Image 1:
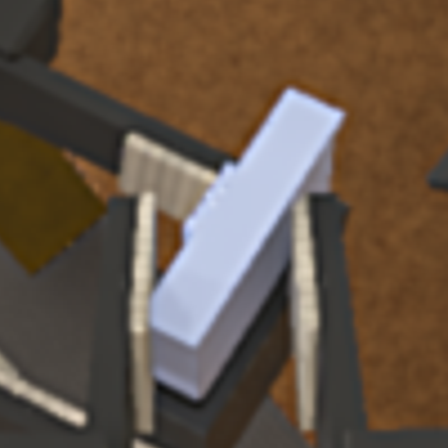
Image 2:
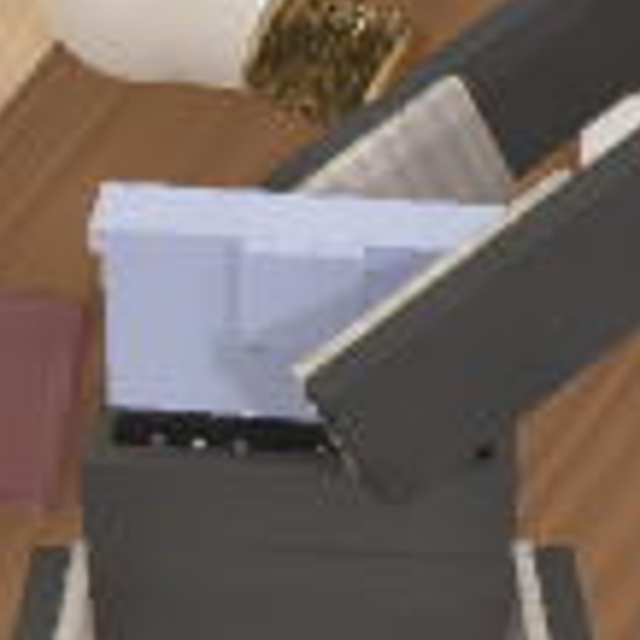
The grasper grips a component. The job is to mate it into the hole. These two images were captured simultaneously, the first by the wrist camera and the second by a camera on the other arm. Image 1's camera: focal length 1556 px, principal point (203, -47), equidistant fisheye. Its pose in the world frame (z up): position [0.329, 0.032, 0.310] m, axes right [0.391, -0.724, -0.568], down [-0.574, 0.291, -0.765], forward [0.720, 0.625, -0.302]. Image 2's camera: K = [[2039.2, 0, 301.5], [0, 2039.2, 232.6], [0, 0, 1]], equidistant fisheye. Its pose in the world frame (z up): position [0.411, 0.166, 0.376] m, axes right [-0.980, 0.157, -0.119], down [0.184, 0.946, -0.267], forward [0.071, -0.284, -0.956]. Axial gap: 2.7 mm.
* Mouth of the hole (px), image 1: (242, 294)
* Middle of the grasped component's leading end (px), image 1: (244, 283)
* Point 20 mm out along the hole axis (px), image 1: (257, 200)
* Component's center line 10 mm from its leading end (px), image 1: (244, 237)
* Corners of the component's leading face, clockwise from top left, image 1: (284, 172), (330, 194), (200, 402), (152, 376)
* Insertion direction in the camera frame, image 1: [-0.05, 0.62, 0.78]
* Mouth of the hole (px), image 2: (301, 430)
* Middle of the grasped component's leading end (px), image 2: (301, 398)
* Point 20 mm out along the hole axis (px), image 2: (299, 180)
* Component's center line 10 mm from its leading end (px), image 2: (304, 280)
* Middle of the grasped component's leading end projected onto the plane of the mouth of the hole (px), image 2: (301, 430)
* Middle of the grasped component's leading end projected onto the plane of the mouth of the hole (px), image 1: (242, 294)
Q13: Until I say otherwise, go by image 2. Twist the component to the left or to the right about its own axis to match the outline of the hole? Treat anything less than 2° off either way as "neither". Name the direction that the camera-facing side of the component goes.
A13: neither
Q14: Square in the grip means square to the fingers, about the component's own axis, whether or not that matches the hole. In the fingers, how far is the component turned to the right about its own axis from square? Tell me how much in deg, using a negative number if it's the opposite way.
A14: -30
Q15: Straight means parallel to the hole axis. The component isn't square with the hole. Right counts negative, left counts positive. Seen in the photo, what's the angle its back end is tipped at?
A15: -2°
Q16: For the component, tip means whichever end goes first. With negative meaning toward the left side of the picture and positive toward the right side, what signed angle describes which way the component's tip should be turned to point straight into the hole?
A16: +2°
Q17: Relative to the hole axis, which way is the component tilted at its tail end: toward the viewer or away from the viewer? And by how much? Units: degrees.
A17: 4° toward
